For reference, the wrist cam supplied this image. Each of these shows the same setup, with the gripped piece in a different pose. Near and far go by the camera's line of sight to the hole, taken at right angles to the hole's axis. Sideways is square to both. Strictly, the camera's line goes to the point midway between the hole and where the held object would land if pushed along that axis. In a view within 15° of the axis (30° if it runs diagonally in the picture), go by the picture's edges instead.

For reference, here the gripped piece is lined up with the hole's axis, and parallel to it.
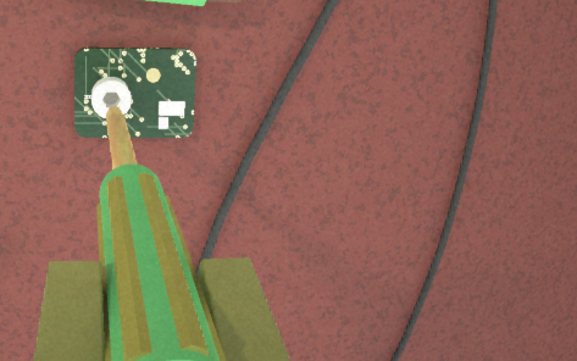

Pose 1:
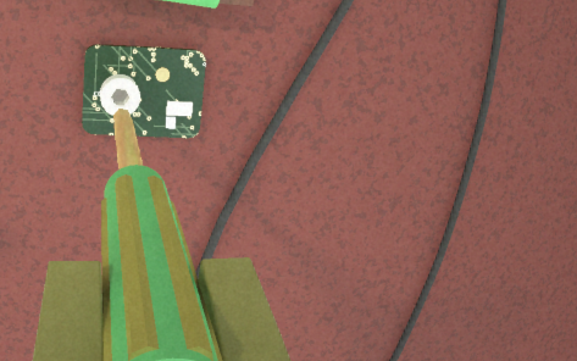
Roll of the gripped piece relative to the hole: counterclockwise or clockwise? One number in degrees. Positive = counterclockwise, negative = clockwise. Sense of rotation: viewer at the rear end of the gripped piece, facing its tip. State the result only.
-7.2
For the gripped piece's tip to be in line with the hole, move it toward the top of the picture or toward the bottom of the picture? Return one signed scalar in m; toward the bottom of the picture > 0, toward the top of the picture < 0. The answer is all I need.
-0.0015
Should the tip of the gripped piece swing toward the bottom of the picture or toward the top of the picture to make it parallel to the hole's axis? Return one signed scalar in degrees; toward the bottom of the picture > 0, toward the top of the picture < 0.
-0.2
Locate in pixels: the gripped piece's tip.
x=122, y=116
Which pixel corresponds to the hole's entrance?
x=120, y=97
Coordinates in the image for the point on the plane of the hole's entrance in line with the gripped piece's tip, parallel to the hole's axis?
x=118, y=101

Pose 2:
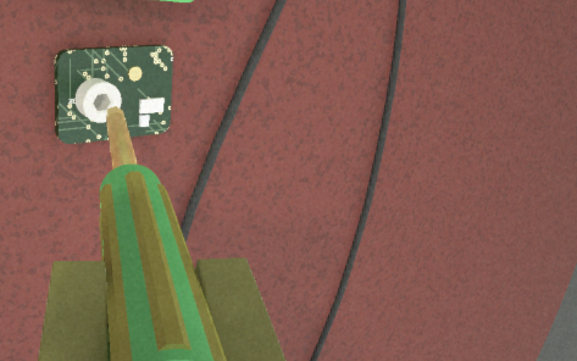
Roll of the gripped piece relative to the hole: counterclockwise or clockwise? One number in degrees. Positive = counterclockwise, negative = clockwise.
21.9
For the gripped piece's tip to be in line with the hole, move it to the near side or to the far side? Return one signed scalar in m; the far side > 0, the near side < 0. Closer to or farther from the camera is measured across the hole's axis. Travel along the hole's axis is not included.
0.0010
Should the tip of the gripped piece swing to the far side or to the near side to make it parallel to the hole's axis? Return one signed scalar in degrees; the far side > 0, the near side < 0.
-18.6
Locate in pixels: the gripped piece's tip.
x=114, y=114
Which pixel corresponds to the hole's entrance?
x=102, y=102
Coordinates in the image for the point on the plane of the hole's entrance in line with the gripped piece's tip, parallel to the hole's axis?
x=98, y=104

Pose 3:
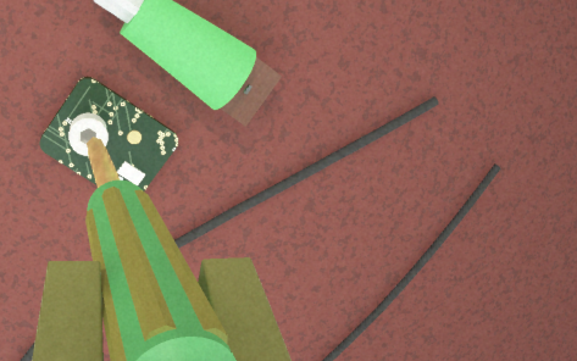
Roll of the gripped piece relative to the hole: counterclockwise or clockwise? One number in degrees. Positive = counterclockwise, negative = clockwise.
18.3
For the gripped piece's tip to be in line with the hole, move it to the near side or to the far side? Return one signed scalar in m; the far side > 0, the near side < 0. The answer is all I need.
0.0039
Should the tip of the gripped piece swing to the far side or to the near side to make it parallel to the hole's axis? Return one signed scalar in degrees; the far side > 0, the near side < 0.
-5.6
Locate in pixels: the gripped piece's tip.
x=94, y=145
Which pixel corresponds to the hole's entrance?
x=88, y=137
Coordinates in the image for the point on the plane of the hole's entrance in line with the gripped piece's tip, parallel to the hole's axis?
x=93, y=127

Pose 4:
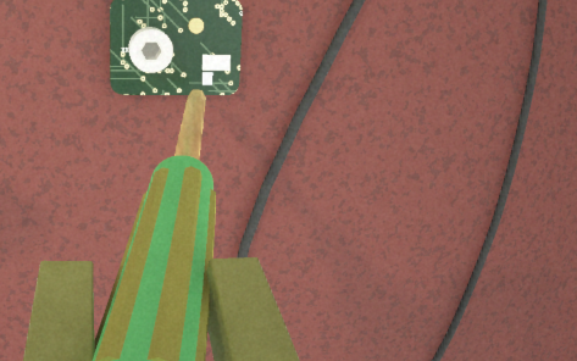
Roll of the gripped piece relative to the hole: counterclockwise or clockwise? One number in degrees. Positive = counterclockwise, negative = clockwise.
-0.5
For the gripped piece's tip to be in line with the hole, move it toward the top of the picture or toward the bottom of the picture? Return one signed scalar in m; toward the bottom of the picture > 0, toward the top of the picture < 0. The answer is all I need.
-0.0141
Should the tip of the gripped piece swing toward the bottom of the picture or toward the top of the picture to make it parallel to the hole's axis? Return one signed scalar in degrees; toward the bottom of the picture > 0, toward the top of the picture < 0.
2.9
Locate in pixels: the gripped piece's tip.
x=196, y=97
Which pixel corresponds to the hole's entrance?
x=151, y=51
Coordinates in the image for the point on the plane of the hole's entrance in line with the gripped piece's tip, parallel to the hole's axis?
x=193, y=92

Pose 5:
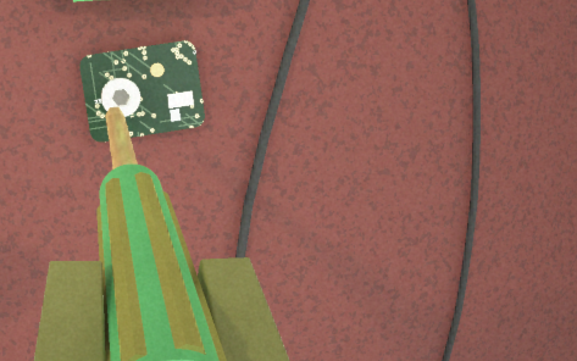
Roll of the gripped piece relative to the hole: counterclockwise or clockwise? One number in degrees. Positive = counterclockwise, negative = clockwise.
-3.6
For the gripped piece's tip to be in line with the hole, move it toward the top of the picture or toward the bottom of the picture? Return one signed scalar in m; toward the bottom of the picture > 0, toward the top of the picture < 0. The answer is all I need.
-0.0042
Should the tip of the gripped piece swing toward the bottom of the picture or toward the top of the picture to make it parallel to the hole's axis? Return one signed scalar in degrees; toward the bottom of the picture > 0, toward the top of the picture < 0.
9.3
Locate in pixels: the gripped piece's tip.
x=114, y=114
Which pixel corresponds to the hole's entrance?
x=121, y=97
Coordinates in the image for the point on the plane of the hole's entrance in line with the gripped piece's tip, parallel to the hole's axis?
x=110, y=108
